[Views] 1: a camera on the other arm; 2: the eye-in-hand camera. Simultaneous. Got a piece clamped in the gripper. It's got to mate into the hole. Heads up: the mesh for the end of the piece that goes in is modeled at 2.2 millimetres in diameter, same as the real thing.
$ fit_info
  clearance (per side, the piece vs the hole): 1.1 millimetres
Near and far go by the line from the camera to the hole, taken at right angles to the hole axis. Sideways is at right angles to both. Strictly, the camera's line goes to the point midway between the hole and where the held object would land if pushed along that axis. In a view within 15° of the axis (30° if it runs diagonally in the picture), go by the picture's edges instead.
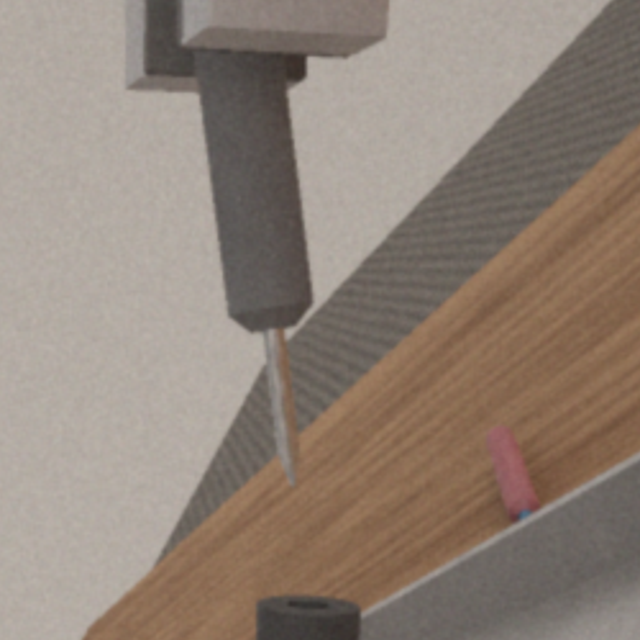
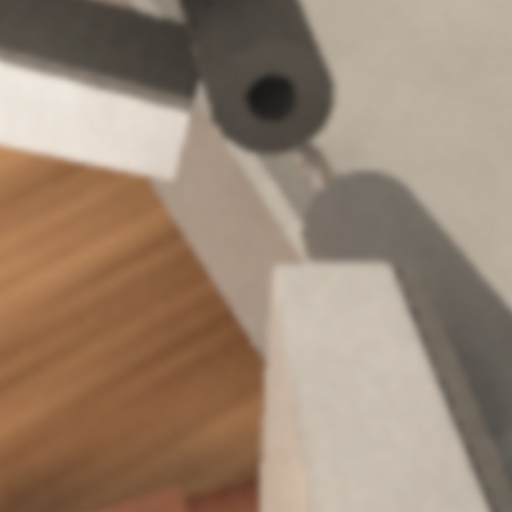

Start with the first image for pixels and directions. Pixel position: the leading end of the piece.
[293, 487]
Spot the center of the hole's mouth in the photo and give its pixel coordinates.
[308, 604]
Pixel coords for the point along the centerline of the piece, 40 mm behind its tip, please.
[242, 87]
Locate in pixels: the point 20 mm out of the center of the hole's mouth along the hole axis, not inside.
[314, 409]
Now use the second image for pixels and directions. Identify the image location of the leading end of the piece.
[298, 143]
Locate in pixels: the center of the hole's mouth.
[272, 98]
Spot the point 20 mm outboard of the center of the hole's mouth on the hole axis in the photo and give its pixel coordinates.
[313, 214]
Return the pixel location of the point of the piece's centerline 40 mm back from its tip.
[464, 365]
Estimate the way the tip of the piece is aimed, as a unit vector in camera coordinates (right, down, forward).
[-0.08, -0.22, 0.97]
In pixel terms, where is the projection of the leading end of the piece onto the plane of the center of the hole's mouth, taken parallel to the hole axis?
[274, 77]
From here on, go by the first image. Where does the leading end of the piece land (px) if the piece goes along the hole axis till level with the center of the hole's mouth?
[290, 605]
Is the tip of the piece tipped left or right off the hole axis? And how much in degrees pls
right, 8.8°
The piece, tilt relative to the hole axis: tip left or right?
right
